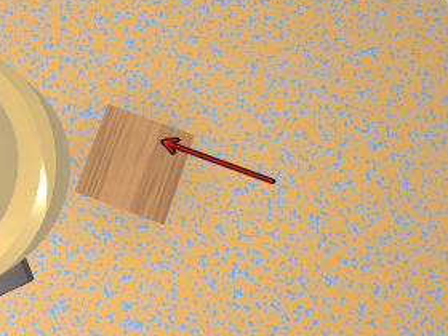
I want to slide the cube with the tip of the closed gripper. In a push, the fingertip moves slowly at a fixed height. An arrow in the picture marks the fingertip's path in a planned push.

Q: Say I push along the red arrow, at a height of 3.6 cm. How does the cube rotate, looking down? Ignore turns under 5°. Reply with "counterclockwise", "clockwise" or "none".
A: counterclockwise
